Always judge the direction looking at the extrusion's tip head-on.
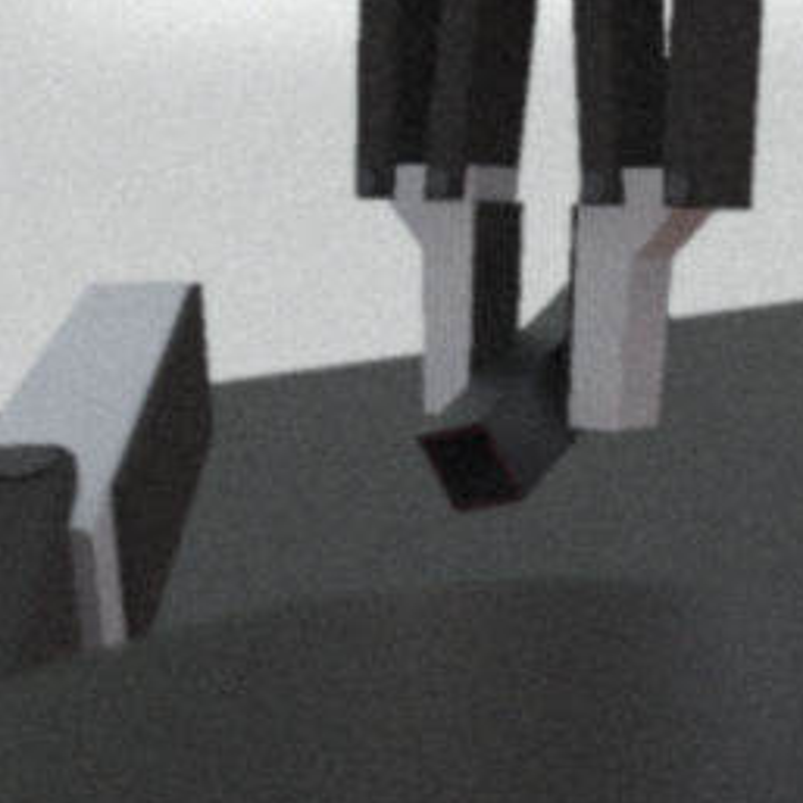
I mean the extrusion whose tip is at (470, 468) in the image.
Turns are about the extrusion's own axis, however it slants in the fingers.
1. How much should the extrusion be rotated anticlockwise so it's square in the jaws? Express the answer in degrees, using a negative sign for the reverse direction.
-16
